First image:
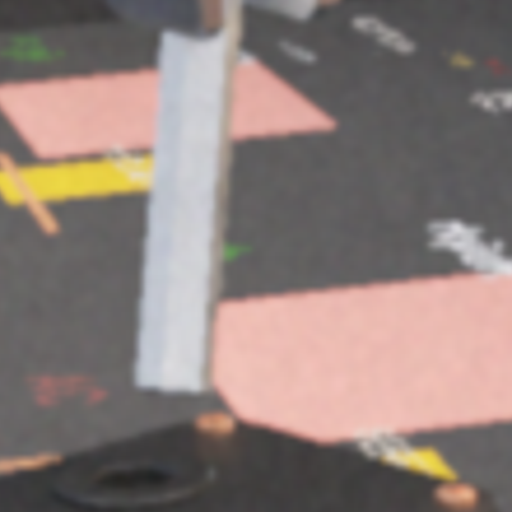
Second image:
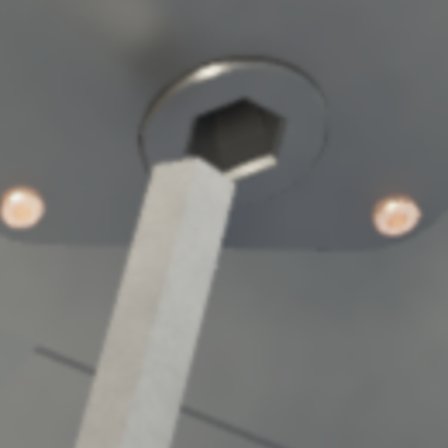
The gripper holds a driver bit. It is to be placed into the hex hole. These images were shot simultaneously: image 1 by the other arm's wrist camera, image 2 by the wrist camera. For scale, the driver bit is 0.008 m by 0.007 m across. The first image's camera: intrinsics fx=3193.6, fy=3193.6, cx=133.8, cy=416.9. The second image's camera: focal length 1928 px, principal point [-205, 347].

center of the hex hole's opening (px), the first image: [133, 475]
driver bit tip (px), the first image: [174, 394]
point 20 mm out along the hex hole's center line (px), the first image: [120, 289]
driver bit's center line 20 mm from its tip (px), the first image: [188, 203]
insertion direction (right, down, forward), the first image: [0.07, 0.96, 0.29]
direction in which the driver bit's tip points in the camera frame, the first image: [-0.07, 1.00, -0.03]
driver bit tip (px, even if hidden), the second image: [192, 185]
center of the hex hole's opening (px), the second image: [234, 139]
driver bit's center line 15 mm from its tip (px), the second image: [157, 317]
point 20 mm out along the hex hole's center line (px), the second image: [272, 292]
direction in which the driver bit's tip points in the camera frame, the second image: [0.31, -0.78, 0.55]
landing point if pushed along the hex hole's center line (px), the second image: [180, 128]
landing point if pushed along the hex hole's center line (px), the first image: [178, 465]

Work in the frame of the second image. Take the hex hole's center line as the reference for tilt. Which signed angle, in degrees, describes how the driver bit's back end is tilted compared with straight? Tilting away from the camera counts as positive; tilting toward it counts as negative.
+3°

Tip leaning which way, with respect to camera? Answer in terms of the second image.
Toward the camera.

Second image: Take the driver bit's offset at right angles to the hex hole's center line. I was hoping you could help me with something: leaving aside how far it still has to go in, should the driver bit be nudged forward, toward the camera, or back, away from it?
back

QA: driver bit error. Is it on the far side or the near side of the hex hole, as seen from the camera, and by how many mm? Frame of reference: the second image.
Near side, 2.8 mm

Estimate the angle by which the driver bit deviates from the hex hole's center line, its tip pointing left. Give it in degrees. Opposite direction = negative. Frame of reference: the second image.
-20

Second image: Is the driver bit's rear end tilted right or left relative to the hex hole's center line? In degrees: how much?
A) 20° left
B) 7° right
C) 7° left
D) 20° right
A

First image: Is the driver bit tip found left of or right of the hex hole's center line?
right

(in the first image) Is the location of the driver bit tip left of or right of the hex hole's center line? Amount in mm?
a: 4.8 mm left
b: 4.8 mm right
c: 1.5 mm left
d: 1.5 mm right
b
